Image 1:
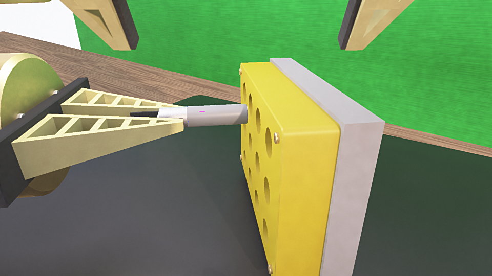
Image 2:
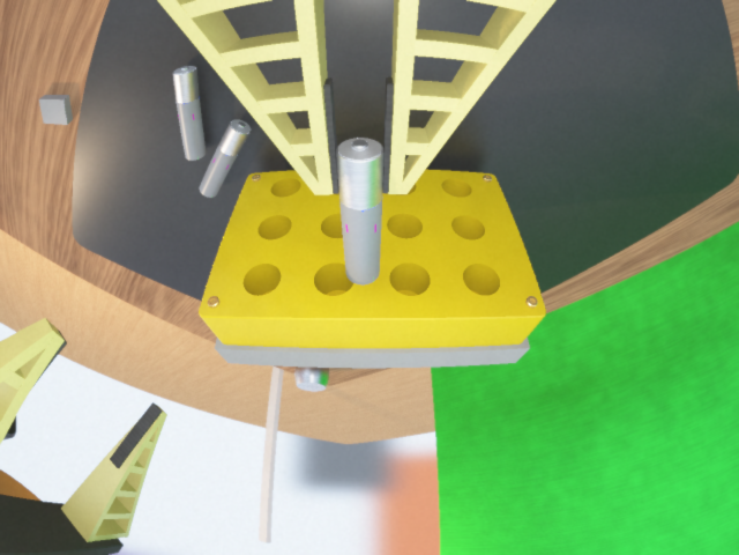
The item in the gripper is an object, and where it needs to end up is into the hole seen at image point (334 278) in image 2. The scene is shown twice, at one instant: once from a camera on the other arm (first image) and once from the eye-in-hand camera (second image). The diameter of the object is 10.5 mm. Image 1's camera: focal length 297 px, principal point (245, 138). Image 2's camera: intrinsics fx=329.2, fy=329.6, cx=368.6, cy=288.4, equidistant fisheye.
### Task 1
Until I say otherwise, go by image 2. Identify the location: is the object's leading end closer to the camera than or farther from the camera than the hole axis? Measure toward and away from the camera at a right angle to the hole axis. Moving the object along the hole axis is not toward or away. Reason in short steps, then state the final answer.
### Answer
Image 2: tip at (362, 271), hole at (334, 278)
Image 1: tip at (246, 113), hole at (258, 121)
Let g be the gap along the axis, d the offset away from image 2's camera, and s the offset to the right in image 2
s ≈ 9.3 mm
In image 2 it looks 0.8 mm out along the axis: 0.6 g + 0.8 d - 0.06 s = 0.8
In image 1 it looks 5.8 mm out along the axis: 0.99 g + 0.05 d + 0.16 s = 5.8
Solving: g = 4.4 mm, d = -1.6 mm
So: closer
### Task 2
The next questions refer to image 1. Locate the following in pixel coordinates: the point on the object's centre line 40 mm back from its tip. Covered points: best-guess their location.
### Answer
(168, 117)
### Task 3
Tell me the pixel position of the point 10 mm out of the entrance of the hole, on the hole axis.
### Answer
(238, 122)
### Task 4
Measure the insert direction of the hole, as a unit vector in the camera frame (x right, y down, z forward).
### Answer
[0.99, -0.06, 0.13]
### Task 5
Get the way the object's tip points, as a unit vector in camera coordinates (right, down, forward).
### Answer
[0.99, -0.06, 0.13]
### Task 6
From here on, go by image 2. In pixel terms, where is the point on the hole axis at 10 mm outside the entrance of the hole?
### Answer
(331, 259)
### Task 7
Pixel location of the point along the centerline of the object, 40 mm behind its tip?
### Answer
(360, 163)
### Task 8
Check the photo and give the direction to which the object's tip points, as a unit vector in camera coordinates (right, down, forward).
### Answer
[0.00, 0.57, 0.82]
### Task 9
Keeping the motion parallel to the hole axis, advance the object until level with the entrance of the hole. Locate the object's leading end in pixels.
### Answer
(363, 280)
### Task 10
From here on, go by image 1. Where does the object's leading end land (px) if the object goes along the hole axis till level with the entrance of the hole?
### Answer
(255, 113)
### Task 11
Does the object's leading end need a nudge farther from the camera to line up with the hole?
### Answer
no
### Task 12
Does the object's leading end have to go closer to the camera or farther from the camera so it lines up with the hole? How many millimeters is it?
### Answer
closer, 8.5 mm
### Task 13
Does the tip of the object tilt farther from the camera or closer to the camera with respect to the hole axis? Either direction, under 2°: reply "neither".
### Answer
neither
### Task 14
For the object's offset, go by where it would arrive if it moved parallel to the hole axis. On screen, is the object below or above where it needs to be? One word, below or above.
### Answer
above
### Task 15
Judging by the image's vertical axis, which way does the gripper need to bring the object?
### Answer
Down
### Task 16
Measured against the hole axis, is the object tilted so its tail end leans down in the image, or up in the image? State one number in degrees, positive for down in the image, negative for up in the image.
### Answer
0
